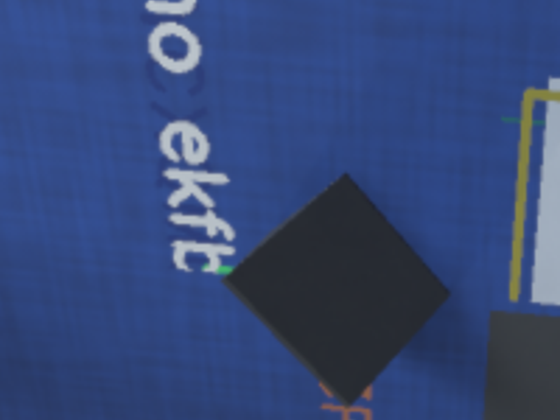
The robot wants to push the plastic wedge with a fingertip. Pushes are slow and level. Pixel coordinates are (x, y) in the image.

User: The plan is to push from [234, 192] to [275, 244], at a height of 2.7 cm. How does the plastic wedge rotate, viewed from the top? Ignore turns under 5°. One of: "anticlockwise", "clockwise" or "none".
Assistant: none
